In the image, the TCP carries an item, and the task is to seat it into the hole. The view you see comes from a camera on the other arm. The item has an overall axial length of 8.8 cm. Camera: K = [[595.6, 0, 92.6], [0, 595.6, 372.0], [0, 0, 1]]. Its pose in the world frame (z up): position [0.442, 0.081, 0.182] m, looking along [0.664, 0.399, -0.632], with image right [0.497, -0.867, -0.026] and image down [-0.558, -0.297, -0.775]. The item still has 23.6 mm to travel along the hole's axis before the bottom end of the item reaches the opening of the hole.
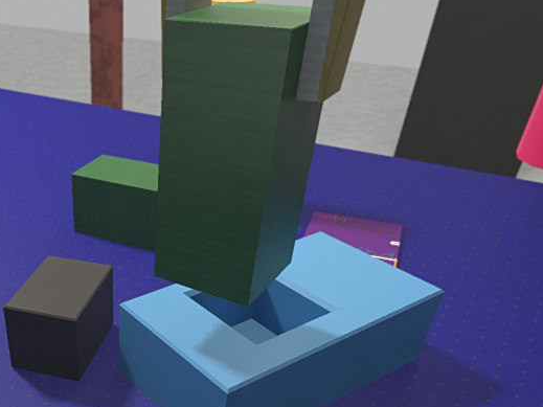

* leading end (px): (223, 270)
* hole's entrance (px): (258, 300)
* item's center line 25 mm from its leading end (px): (230, 210)
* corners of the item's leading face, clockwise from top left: (153, 276), (202, 238), (290, 263), (247, 307)
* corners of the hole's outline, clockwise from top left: (188, 293), (260, 266), (332, 308), (256, 341)
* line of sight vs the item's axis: 61°
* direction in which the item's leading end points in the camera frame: [0.03, 0.78, 0.62]
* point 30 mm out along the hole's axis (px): (269, 238)
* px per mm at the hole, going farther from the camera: 1.2
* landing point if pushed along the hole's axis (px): (217, 319)
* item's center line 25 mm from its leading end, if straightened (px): (230, 210)
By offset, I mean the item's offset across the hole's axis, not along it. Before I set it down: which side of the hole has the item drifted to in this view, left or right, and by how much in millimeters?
Left, 16 millimeters
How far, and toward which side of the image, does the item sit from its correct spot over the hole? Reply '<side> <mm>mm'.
left 16mm
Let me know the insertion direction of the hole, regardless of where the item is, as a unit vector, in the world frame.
[0.00, 0.00, -1.00]
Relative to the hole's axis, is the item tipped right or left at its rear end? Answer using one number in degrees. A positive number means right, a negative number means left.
0
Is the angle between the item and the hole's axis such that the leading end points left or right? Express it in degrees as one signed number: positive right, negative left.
0
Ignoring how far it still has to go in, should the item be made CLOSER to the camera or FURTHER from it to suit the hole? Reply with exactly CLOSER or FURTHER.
FURTHER
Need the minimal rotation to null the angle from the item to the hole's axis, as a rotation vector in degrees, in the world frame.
[0, 0, 0]
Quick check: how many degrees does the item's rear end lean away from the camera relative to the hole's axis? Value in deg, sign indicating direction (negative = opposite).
0
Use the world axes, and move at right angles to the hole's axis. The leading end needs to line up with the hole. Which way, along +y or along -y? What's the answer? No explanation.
-y
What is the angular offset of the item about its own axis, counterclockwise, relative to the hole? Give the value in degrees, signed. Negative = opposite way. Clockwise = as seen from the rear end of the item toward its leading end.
22
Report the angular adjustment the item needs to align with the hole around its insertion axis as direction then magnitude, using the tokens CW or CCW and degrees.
CW 22
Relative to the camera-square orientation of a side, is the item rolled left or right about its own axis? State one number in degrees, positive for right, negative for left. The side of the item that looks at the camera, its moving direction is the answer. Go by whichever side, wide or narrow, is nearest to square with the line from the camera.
-24
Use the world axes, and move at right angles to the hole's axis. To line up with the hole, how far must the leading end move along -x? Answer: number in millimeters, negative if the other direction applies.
-22
